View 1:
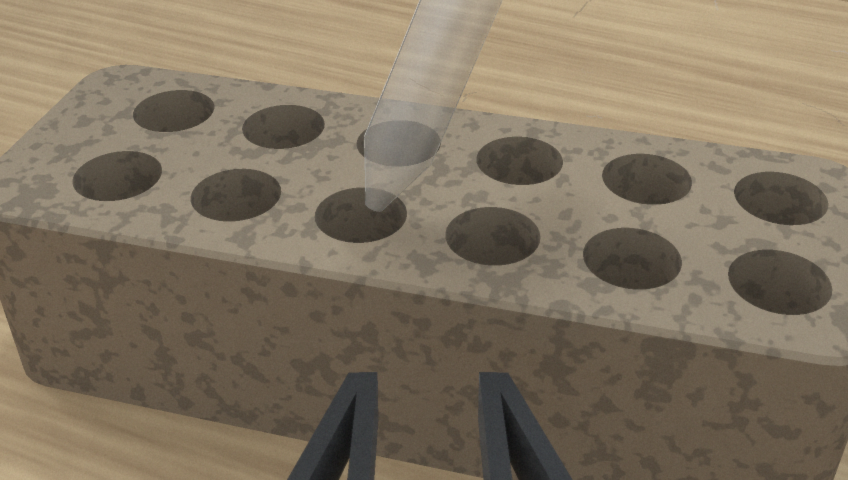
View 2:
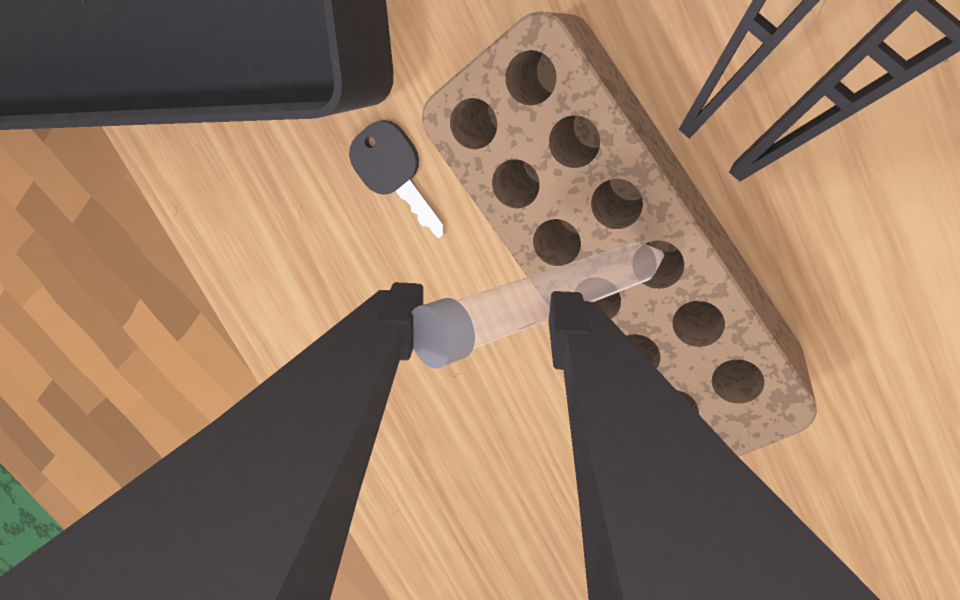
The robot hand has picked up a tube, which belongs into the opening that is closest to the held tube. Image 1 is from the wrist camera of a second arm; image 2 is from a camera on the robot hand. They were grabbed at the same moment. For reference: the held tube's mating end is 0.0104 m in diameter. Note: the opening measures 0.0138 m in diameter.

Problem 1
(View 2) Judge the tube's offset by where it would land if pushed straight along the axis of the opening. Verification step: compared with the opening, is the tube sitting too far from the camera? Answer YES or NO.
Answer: NO
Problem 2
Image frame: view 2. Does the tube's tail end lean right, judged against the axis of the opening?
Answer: no
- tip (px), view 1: [373, 207]
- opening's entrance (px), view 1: [360, 214]
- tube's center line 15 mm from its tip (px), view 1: [413, 113]
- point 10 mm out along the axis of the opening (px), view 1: [357, 158]
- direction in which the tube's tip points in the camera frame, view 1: [-0.38, 0.86, 0.34]
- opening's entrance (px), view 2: [658, 264]
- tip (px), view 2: [659, 254]
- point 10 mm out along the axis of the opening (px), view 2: [654, 276]
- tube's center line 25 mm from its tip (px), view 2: [601, 275]
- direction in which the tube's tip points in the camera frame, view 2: [0.73, -0.24, 0.64]
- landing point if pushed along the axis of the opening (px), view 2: [660, 250]
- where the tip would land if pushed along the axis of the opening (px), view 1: [374, 228]
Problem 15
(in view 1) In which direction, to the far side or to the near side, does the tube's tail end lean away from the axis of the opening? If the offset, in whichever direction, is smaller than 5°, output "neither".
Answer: far side
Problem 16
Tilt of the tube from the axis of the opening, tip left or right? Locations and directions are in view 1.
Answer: left
